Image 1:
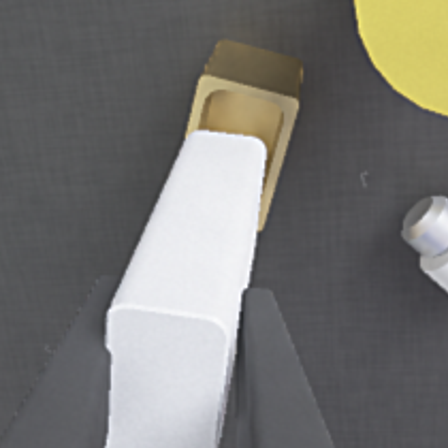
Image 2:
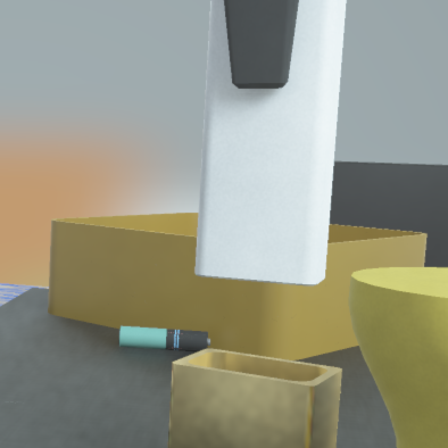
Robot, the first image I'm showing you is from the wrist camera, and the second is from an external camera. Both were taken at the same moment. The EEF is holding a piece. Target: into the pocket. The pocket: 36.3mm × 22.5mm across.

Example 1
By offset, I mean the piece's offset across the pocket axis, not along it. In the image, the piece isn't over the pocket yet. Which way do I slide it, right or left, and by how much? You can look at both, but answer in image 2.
Right, 1 mm

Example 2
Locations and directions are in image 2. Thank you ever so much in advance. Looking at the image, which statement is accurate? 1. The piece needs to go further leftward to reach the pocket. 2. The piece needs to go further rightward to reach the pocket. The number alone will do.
2
